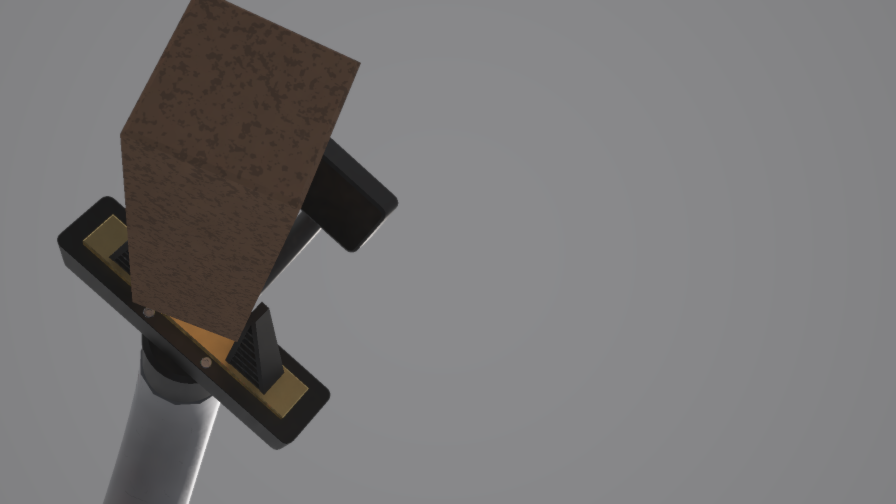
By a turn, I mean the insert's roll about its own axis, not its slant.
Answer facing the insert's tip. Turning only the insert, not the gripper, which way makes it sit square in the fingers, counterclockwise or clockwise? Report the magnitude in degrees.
clockwise, 20.9°

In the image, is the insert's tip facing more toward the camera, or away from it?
toward

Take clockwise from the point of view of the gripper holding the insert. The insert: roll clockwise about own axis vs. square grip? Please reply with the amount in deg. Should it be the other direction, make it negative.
20.9
